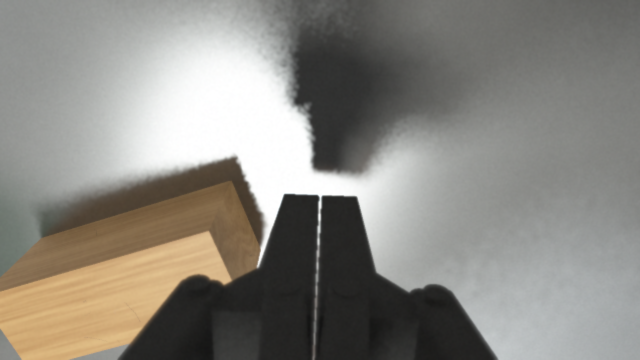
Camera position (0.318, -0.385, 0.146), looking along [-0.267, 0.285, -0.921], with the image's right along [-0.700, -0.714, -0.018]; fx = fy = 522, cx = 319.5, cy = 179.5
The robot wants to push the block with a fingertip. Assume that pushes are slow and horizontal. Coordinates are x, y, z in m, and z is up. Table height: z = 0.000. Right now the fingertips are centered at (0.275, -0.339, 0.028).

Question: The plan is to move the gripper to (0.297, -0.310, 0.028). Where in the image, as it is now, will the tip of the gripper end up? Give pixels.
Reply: (180, 242)

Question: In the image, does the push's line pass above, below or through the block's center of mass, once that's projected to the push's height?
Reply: Above it

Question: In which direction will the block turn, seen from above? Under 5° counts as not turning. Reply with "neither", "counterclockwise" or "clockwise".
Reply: counterclockwise
